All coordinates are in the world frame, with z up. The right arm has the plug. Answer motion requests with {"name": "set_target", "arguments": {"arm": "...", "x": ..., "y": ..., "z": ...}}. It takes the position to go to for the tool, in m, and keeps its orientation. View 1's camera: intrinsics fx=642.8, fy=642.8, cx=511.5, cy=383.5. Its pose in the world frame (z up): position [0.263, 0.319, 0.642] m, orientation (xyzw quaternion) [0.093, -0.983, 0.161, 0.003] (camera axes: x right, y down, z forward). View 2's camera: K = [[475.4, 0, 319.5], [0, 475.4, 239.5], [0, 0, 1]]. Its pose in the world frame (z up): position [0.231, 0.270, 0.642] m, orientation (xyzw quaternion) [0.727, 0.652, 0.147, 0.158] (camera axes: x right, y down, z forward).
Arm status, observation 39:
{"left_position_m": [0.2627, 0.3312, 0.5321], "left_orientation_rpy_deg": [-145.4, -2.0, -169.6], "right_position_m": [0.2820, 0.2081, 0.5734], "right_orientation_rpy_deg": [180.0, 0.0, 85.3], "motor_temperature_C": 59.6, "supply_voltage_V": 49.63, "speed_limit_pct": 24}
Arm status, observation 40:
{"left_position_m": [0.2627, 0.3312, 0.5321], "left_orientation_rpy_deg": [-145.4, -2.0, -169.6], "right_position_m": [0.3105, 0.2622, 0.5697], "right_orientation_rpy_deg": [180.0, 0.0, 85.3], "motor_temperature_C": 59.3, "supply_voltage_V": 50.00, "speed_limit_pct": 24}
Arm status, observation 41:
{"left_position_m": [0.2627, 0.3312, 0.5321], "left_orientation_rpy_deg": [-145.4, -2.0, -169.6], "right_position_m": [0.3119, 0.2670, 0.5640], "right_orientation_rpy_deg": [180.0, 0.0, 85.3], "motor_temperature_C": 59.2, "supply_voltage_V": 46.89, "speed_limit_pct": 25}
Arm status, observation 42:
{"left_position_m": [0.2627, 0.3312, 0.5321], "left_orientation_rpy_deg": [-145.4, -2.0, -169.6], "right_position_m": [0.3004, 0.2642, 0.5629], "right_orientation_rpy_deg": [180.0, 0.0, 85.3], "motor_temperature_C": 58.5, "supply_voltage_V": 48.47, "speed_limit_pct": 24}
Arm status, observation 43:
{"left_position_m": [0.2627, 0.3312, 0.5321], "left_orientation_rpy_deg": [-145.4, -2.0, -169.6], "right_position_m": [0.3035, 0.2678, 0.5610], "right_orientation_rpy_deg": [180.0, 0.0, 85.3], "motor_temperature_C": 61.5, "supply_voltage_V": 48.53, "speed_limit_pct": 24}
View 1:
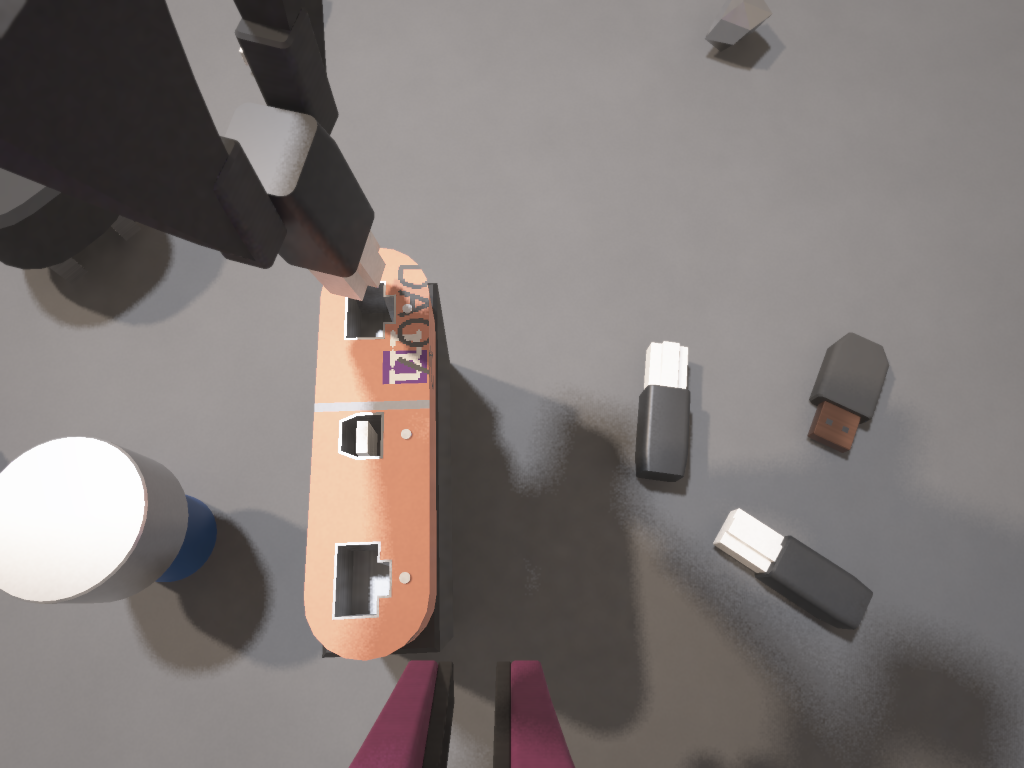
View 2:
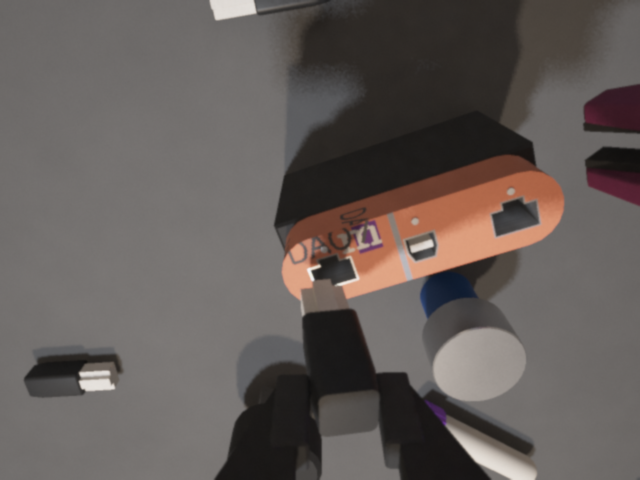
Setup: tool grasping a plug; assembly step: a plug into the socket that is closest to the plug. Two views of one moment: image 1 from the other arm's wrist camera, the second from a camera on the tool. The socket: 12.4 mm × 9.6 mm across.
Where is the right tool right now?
[0.3035, 0.2678, 0.5610]
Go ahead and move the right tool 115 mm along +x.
{"name": "set_target", "arguments": {"arm": "right", "x": 0.4185, "y": 0.2678, "z": 0.5610}}
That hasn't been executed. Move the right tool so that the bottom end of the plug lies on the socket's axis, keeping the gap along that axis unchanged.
{"name": "set_target", "arguments": {"arm": "right", "x": 0.3024, "y": 0.2716, "z": 0.5610}}
